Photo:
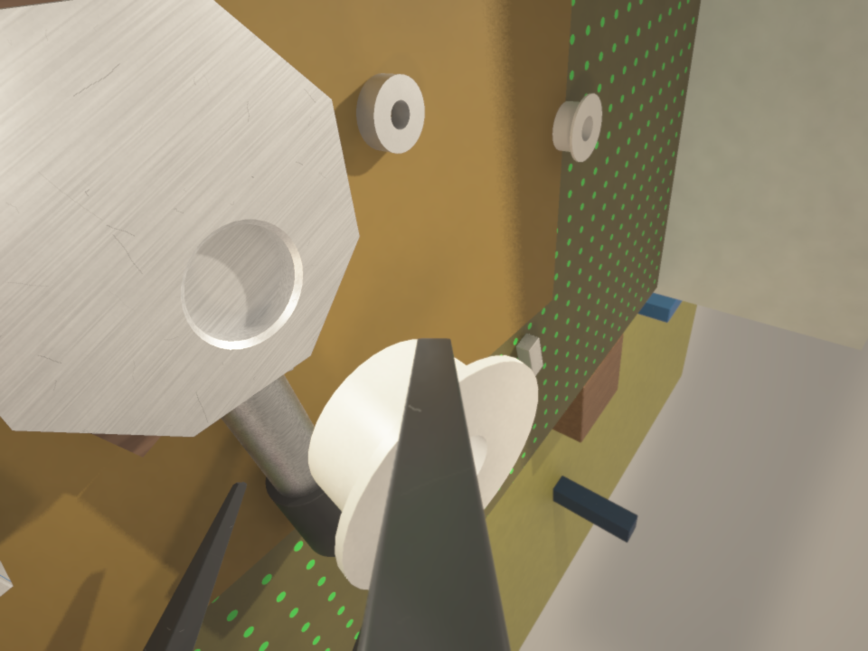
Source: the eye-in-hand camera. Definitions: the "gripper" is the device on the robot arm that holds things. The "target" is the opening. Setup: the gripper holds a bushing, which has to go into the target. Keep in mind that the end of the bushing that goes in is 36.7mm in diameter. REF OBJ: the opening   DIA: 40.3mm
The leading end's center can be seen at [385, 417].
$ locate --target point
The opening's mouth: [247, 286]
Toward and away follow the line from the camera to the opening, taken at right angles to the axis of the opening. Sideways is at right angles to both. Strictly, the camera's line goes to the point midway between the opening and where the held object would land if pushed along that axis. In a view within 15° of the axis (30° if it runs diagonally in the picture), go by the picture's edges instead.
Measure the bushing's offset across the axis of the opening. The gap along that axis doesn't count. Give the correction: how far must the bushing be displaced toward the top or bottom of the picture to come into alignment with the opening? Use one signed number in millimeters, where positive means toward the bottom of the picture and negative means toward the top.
-13 mm
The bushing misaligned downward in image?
Yes
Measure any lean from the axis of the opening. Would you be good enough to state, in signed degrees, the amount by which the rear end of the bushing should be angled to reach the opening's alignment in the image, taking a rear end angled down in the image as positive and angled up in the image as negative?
-9°
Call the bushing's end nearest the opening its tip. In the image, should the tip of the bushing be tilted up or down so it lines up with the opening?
down
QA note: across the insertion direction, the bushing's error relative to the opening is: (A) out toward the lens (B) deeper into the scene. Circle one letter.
A
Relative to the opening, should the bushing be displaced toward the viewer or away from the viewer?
Away from the viewer
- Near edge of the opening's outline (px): [197, 257]
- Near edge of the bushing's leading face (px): [332, 395]
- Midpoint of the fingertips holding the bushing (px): [433, 442]
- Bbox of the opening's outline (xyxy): [188, 226, 298, 343]
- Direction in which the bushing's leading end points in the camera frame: [-0.69, -0.46, 0.56]
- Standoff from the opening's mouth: 85 mm
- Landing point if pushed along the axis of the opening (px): [183, 299]
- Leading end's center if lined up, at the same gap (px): [449, 384]
